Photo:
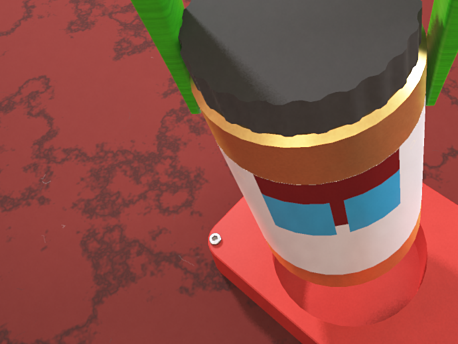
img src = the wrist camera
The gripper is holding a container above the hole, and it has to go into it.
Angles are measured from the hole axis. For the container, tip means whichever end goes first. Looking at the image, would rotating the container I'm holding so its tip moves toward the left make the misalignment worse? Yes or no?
No
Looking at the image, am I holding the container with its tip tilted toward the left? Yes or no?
No
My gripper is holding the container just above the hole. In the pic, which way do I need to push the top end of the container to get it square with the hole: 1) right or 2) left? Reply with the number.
1
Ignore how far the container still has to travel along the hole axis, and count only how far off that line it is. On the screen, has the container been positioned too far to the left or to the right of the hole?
It has been positioned too far to the left.
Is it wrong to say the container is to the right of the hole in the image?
Yes
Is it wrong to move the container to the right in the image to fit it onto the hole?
No
